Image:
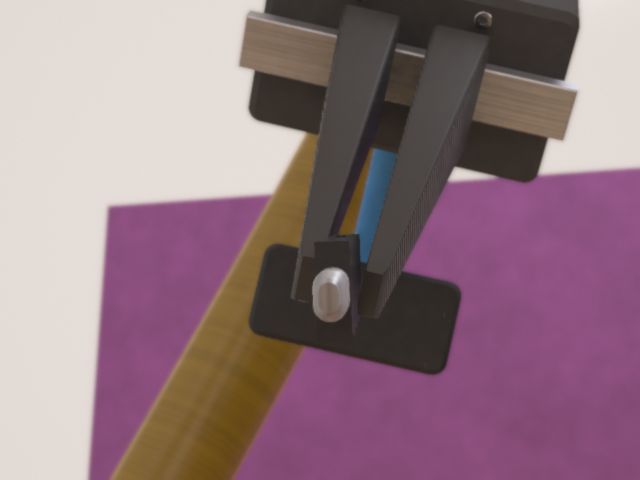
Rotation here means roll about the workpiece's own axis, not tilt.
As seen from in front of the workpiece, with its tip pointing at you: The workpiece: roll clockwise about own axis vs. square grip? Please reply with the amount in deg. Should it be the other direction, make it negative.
-15

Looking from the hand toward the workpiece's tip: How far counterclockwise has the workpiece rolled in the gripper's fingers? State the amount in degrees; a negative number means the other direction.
-15

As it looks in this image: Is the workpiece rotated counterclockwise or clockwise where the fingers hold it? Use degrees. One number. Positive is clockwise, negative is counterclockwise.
-15
